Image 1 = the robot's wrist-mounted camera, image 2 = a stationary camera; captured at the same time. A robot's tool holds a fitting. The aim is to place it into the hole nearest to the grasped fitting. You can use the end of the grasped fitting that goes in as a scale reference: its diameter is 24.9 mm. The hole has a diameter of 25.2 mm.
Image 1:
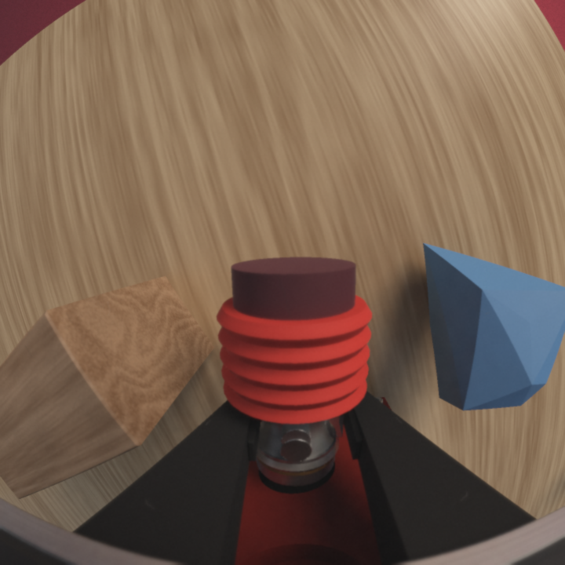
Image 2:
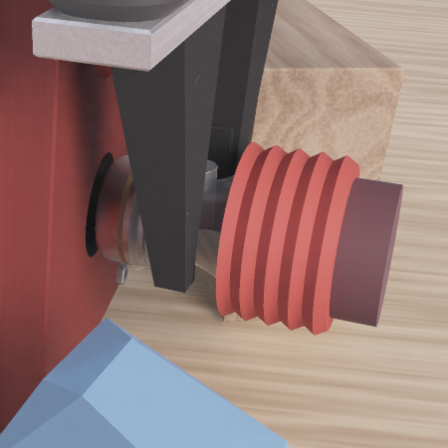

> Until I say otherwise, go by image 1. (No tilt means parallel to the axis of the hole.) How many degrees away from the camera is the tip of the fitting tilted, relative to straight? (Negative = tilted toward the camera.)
4°

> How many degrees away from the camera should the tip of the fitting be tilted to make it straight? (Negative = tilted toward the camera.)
-4°

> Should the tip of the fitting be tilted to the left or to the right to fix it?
The tip should be tilted to the right.

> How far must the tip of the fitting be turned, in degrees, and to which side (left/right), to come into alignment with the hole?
6 degrees, right

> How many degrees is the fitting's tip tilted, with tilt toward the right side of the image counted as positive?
-6°
